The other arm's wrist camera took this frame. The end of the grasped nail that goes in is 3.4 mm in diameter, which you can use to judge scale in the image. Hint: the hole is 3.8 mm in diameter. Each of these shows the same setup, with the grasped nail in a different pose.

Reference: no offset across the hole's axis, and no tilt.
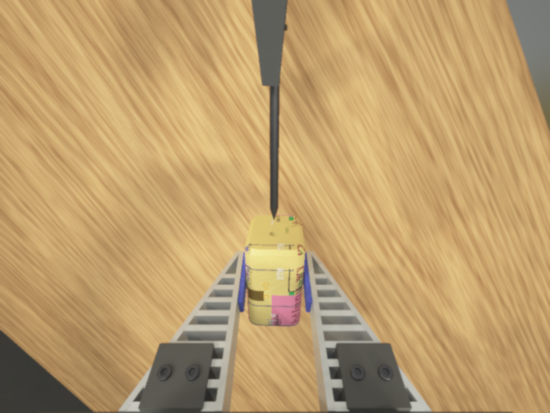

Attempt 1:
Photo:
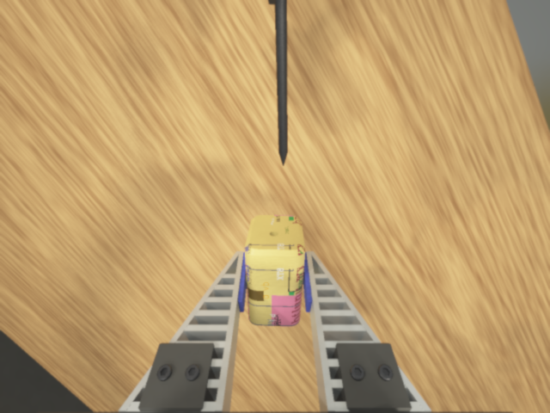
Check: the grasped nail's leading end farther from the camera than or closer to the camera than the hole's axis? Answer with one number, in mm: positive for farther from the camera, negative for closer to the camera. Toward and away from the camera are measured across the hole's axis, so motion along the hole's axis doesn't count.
0.6
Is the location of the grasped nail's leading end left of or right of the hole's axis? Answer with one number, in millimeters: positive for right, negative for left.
3.4
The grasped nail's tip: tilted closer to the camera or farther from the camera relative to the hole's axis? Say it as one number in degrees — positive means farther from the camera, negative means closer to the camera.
8
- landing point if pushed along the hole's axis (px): [281, 233]
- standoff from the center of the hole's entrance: 29.4 mm

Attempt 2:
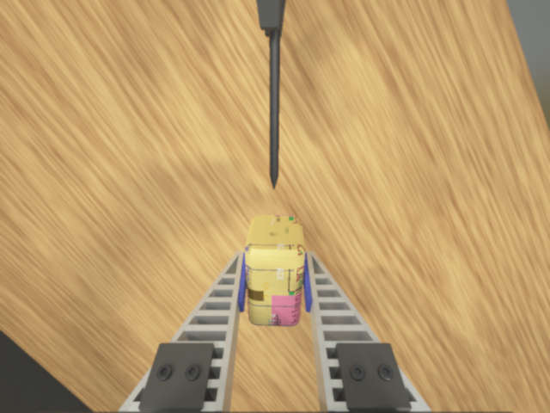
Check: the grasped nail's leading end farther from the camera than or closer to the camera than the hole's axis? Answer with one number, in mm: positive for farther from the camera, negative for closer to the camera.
-3.6
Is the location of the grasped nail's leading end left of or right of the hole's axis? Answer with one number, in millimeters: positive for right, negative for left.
0.0
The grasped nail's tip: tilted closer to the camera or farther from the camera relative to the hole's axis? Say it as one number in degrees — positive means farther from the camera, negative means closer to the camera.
-4
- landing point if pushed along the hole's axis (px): [273, 238]
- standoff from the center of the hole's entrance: 21.6 mm

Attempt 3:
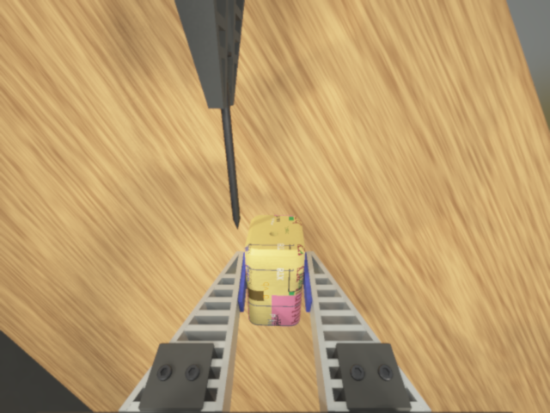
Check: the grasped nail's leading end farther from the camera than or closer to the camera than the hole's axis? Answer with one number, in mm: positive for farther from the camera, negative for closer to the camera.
4.6
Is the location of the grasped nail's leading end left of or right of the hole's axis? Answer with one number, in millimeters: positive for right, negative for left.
-15.4
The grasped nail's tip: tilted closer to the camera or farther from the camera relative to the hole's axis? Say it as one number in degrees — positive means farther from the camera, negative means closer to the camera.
0
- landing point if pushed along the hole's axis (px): [237, 229]
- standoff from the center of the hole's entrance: 0.2 mm

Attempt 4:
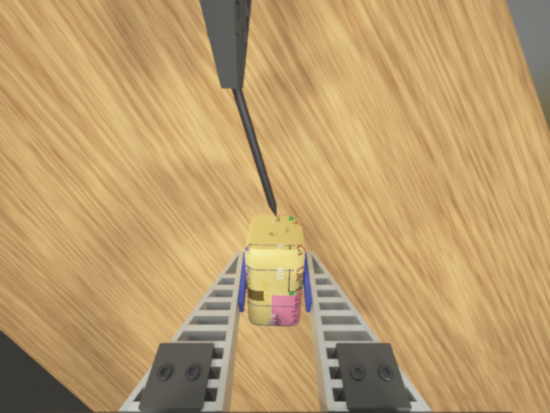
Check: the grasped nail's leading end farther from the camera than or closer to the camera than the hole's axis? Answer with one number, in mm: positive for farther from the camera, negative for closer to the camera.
0.6
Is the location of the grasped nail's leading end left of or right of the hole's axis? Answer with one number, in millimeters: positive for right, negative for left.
0.8
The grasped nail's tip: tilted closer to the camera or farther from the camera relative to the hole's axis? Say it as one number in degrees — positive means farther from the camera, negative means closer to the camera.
0
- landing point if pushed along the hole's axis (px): [275, 233]
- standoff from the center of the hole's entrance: 8.2 mm

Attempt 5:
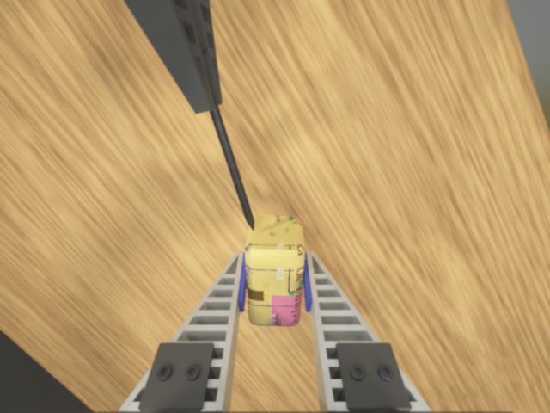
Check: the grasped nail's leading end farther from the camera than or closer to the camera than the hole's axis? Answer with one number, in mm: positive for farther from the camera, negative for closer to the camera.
-0.1
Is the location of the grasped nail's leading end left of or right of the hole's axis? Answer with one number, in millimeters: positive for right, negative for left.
-8.5
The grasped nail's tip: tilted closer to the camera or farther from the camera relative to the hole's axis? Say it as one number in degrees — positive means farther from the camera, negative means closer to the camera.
3
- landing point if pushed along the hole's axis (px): [253, 234]
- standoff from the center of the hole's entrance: 1.8 mm

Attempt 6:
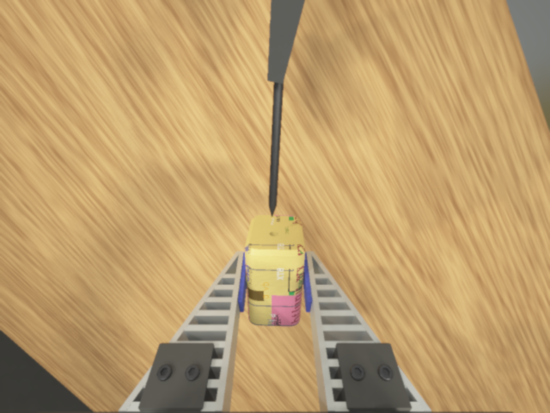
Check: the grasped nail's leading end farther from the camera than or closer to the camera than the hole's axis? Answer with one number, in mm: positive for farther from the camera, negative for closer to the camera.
0.6
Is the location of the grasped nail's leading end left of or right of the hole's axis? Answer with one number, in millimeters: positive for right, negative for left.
-0.8
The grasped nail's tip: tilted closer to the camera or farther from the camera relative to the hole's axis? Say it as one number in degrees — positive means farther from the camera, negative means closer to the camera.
-3
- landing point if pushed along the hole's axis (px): [271, 233]
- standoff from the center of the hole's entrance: 7.9 mm

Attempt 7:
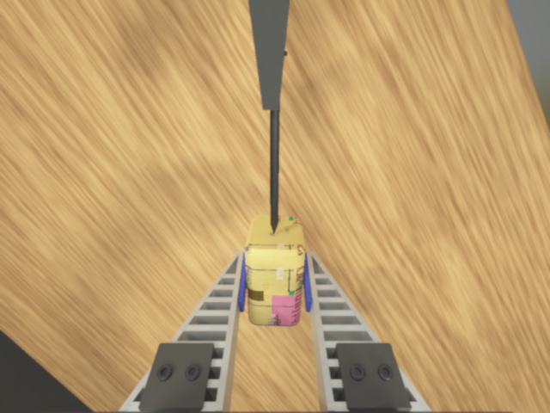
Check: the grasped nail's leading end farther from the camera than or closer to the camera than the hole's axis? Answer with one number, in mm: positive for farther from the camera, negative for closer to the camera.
-0.1
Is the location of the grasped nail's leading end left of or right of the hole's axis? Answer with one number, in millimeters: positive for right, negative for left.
0.1
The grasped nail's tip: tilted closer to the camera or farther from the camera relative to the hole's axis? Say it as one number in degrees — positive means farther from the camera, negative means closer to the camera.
0
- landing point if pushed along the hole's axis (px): [274, 233]
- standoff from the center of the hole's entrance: 0.2 mm
